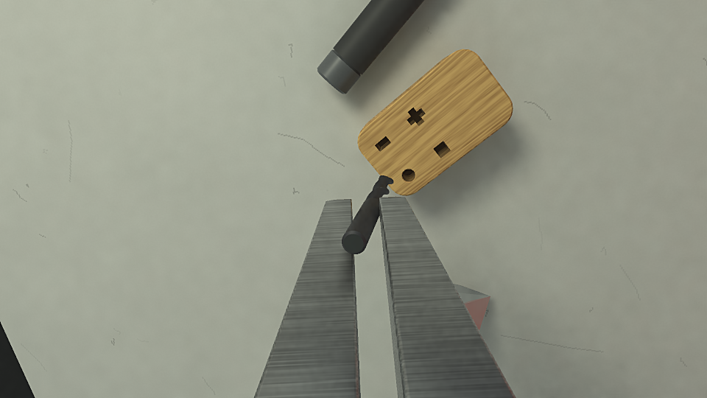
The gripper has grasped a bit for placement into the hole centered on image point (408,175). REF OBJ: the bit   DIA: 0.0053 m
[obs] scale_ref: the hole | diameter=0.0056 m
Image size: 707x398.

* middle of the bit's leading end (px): (386, 179)
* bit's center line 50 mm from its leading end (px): (359, 231)
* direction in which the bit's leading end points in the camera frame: [0.20, -0.27, 0.94]

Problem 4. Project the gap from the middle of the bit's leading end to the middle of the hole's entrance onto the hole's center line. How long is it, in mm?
Hard to tell when looking along the axis: roughly 23 to 41 mm. A look from the side would settle it.
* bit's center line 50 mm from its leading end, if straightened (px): (385, 228)

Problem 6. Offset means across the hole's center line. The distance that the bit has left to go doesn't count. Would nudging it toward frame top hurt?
Yes

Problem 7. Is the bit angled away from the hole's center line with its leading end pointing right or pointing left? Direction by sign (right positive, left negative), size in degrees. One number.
6.4
